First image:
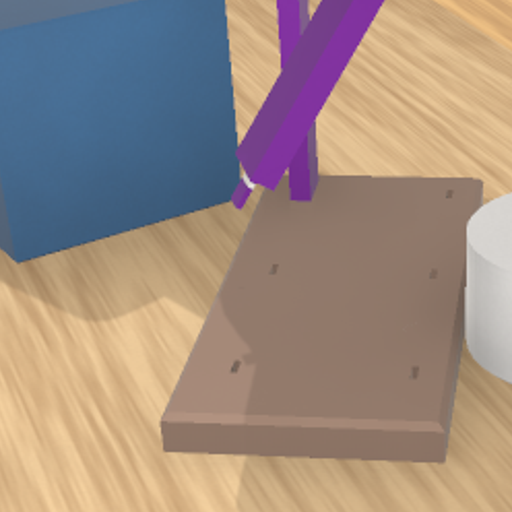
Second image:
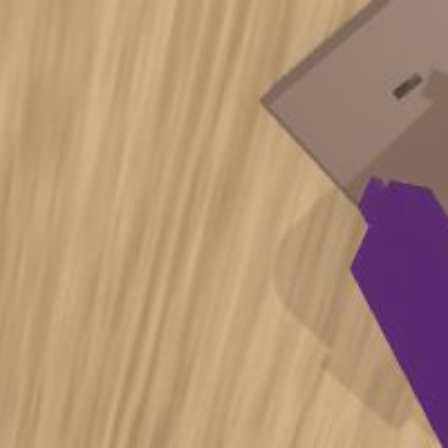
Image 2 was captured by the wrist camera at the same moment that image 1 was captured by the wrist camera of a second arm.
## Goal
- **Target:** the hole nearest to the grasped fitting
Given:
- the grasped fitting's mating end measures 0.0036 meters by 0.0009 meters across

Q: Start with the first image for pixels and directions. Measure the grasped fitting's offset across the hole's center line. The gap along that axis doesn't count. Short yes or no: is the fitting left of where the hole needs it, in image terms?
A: No

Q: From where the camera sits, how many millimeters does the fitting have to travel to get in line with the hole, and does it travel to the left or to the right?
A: 2.4 mm, to the left

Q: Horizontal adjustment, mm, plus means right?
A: -2.4 mm

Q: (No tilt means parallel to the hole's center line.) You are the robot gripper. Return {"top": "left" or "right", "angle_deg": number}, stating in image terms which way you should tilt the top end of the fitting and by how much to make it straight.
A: {"top": "left", "angle_deg": 34}

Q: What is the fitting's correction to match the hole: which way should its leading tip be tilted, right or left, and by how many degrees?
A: Right, 34 degrees

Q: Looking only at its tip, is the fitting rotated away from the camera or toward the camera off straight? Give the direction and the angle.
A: Toward the camera, 5°
